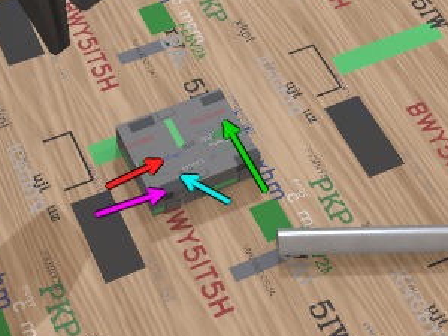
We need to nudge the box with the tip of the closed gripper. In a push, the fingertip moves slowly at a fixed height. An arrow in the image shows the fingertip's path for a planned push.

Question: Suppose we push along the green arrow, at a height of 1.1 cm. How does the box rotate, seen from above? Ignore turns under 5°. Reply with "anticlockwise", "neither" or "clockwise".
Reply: anticlockwise
